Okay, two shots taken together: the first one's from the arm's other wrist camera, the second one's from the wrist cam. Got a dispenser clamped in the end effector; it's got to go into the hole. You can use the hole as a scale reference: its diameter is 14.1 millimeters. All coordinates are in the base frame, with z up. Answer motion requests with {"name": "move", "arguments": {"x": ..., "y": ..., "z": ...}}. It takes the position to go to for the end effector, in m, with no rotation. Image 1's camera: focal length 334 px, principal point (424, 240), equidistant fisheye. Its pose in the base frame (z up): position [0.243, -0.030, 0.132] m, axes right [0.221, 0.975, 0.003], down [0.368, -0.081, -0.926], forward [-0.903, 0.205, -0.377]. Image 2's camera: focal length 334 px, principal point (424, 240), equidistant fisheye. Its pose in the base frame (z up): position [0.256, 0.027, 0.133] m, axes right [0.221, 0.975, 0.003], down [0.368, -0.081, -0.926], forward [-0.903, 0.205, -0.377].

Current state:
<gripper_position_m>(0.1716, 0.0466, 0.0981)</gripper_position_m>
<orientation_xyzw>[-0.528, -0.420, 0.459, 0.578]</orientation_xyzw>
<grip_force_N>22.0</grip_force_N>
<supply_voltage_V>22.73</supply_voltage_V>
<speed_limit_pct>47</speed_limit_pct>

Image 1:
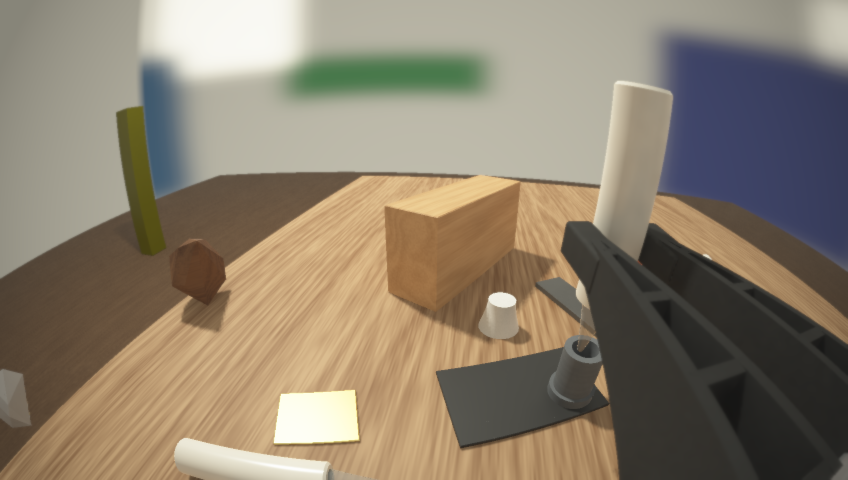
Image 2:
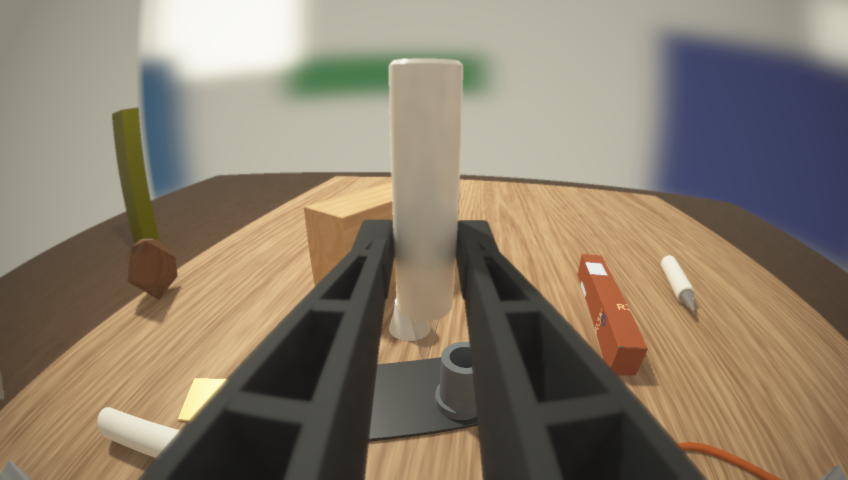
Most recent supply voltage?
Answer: 22.73 V

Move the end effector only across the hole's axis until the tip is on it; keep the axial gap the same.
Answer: {"name": "move", "arguments": {"x": 0.1538, "y": 0.0691, "z": 0.0981}}
